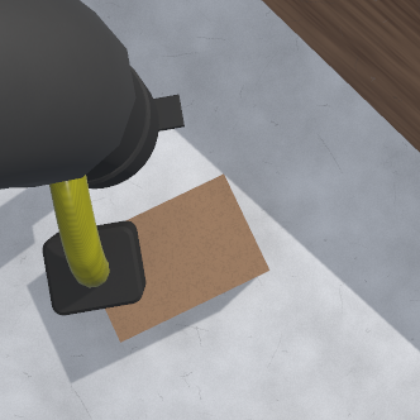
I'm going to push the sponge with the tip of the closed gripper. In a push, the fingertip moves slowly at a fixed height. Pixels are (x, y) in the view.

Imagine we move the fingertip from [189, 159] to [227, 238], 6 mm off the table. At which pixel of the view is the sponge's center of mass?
[174, 256]

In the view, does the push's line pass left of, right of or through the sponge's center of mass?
Right of it

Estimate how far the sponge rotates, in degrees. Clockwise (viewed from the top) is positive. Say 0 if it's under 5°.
33
